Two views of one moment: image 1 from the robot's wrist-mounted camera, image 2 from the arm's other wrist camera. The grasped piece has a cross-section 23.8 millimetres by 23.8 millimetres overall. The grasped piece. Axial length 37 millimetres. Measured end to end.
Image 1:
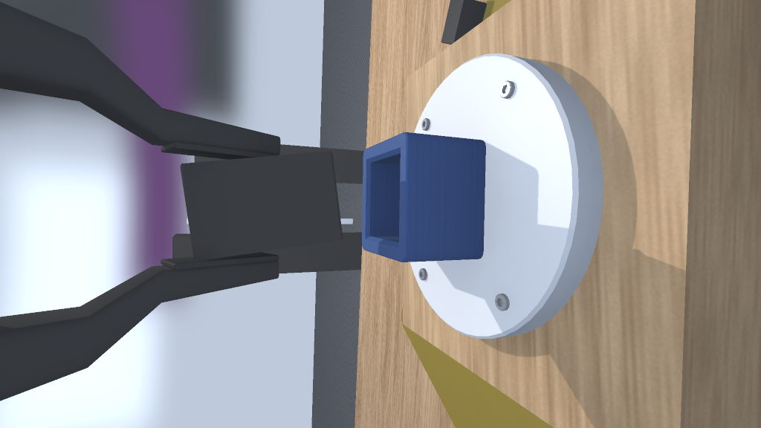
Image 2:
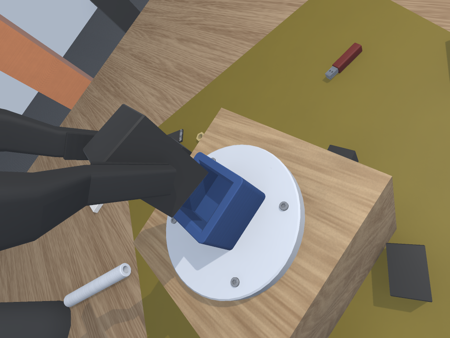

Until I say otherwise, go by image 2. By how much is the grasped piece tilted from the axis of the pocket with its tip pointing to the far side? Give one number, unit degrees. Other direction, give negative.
-7
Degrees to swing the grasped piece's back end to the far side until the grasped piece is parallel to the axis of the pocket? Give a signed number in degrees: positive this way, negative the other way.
-7
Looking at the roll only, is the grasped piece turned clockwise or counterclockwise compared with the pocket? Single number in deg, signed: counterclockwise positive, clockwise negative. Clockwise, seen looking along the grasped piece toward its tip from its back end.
0
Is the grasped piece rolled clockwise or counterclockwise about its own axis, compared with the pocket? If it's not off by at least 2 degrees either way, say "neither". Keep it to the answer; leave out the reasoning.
neither
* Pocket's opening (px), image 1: [380, 198]
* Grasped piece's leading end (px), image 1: [332, 196]
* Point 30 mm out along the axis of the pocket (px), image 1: [282, 195]
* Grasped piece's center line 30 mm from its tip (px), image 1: [225, 209]
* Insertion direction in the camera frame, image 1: [0.93, 0.01, 0.37]
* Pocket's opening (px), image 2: [199, 193]
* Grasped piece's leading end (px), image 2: [178, 184]
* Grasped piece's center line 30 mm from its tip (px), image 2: [125, 145]
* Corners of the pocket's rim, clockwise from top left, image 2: [198, 162], [230, 183], [200, 229], [172, 202]
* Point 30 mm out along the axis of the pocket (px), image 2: [155, 172]
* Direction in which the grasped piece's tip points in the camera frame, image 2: [0.53, 0.52, 0.66]
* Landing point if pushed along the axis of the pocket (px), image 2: [199, 194]
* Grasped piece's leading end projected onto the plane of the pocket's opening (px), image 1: [381, 198]
